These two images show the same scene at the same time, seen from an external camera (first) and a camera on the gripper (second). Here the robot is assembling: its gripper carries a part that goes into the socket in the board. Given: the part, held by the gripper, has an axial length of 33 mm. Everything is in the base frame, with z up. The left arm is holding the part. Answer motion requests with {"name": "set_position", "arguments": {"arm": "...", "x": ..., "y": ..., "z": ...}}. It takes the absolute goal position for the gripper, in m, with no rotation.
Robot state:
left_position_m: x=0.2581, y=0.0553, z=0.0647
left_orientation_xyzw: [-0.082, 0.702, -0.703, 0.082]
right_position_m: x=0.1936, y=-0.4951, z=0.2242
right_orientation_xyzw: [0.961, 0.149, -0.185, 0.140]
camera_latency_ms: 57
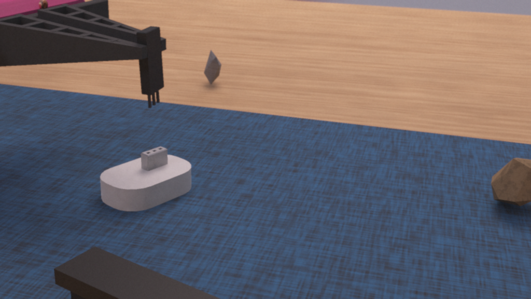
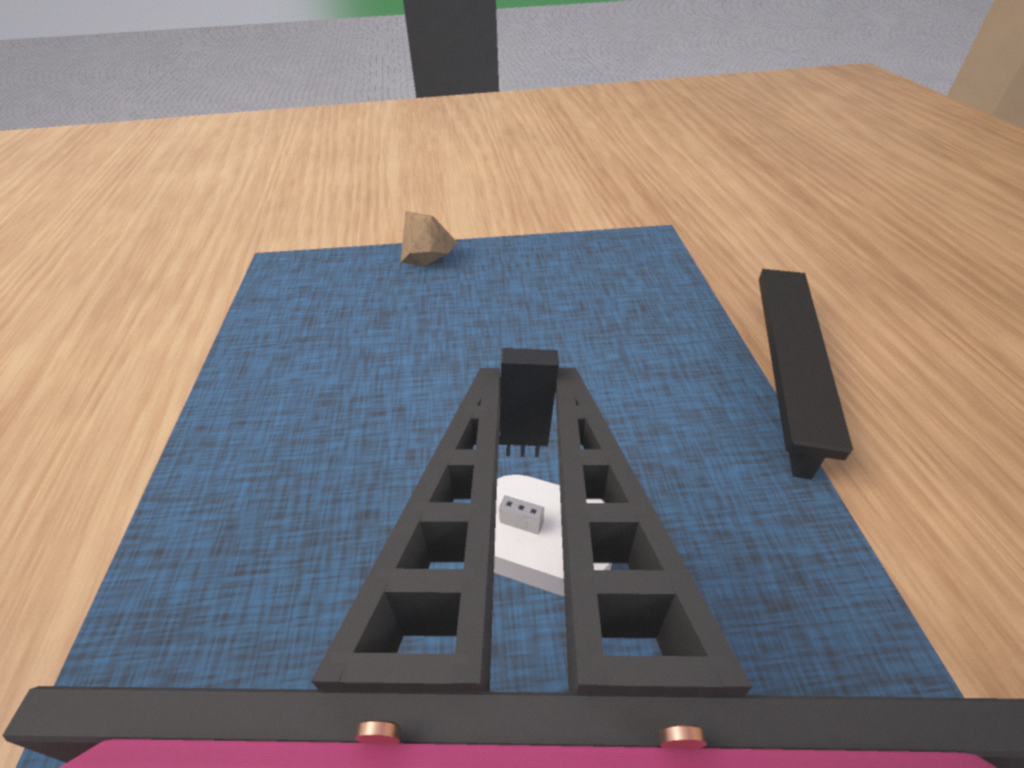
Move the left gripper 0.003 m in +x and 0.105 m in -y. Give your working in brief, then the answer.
Now at x=0.2581, y=0.0553, z=0.0647
Move by x=0.0030, y=-0.1050, z=0.0000
x: 0.2581 + 0.0030 = 0.2611
y: 0.0553 - 0.1050 = -0.0497
z: 0.0647 + 0.0000 = 0.0647
Final answer: {"name": "set_position", "arguments": {"arm": "left", "x": 0.2611, "y": -0.0497, "z": 0.0647}}
